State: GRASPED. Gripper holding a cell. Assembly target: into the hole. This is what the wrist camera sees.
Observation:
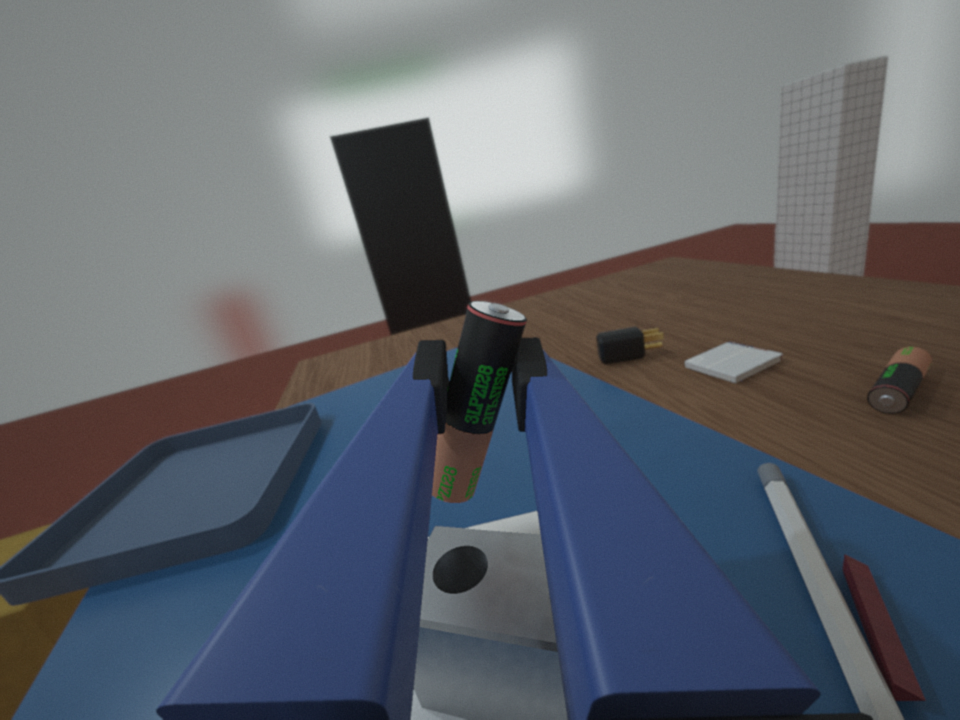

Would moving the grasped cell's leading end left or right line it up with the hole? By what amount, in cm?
left, 0.46 cm

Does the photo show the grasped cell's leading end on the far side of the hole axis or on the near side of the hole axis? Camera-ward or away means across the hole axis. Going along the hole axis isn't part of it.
far side

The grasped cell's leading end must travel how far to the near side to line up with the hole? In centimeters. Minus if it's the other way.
1.68

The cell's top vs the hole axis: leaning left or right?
right

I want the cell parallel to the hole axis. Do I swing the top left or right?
left
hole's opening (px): (460, 568)
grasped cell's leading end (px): (449, 486)
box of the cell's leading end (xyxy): [423, 469, 474, 504]
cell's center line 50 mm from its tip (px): (485, 356)
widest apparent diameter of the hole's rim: 59 px
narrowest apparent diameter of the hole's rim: 44 px
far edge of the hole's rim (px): (454, 547)
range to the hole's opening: 15.3 cm

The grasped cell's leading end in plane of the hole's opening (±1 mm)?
no
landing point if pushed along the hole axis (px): (462, 529)
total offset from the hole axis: 1.74 cm
